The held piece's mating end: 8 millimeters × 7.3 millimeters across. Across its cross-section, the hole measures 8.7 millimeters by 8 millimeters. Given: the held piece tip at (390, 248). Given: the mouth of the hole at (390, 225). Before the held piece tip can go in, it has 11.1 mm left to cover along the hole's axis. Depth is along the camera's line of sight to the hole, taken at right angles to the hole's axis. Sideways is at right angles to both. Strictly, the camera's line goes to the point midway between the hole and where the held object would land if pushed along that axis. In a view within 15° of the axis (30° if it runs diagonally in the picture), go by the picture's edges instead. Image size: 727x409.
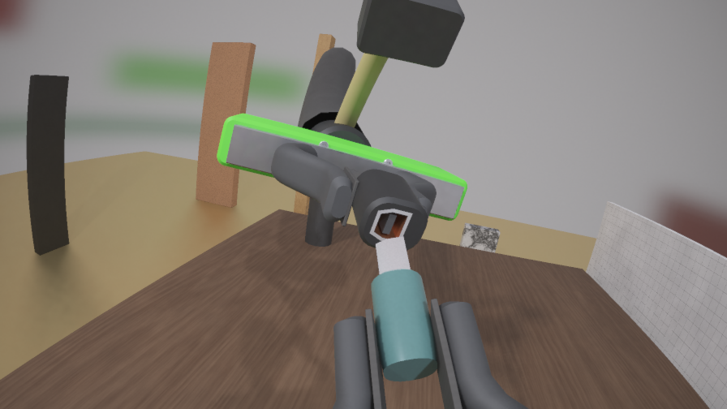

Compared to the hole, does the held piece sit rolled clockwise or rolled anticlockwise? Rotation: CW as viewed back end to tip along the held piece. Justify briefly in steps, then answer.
Across its tip, its midline runs from (376, 250) to (404, 246)
Matched to the hole, that would run from (377, 245) to (403, 250)
So it's rolled about 28° anticlockwise
Answer: anticlockwise
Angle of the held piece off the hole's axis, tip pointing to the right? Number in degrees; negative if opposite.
+9
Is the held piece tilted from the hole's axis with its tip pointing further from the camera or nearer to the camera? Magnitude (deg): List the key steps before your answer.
If it were straight, the held piece would be seen about 35° from end-on
It's seen about 48° from end-on
Its back end leans 48 - 35 = 13° further from the camera, so its tip points nearer to the camera
Answer: nearer, 13°
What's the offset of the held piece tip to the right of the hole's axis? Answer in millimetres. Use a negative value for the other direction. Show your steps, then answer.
Tip at (390, 248), hole at (390, 225)
Gap along the axis ≈ 11.1 mm
Pushed straight in, it lands at (382, 227)
Its miss has a component of 7.7 px to the left
Scale that way ≈ 3.47 px/mm
Offset = 7.7 / 3.47 = 2.2 mm
Answer: -2.2
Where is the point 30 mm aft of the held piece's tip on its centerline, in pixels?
(407, 352)
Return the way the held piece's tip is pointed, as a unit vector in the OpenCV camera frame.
[-0.07, -0.65, 0.76]
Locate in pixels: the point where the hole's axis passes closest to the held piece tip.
(398, 246)
